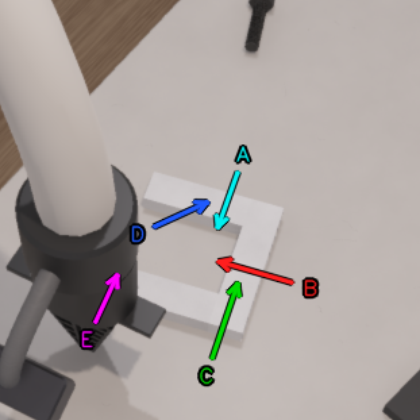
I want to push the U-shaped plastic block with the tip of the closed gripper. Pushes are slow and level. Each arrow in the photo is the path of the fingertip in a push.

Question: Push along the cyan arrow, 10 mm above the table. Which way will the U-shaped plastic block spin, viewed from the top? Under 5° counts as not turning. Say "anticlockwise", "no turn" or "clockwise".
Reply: no turn
